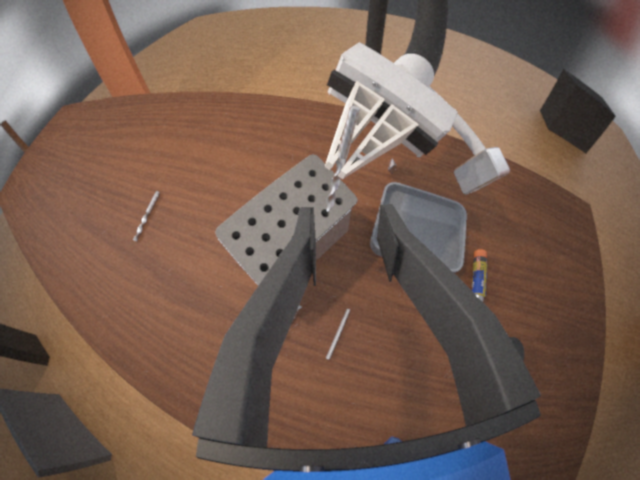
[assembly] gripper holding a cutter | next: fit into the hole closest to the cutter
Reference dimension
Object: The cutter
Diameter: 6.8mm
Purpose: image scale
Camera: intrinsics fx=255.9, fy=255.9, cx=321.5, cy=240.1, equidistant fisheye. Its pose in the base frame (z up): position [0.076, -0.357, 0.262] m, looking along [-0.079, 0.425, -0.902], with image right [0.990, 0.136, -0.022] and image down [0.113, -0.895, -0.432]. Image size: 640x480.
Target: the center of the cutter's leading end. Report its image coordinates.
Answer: [328, 209]
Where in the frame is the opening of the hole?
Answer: [325, 213]
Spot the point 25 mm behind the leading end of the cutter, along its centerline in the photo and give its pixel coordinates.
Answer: [335, 182]
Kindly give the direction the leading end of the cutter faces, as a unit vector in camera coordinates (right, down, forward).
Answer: [-0.19, 0.71, 0.67]
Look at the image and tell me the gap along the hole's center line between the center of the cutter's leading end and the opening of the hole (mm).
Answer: 17.7
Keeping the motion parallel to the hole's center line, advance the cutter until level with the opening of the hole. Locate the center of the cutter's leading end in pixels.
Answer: [323, 215]
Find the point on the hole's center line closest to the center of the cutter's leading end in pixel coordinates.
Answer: [330, 206]
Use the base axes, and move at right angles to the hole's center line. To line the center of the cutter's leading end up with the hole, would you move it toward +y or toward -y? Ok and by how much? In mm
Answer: 2.4 mm +y
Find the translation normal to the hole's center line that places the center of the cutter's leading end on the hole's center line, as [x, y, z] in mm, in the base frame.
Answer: [1.2, 2.4, 0.2]
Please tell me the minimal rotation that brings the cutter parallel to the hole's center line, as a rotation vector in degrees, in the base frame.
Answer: [33, 6, -8]
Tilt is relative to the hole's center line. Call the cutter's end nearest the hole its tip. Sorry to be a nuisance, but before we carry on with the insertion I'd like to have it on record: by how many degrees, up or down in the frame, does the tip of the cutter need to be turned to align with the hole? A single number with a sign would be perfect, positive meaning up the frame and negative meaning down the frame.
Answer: +34°
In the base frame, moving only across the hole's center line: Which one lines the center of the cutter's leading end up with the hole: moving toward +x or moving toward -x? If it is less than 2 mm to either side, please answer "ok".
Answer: ok
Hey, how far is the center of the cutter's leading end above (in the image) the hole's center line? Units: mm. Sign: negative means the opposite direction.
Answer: -2.2
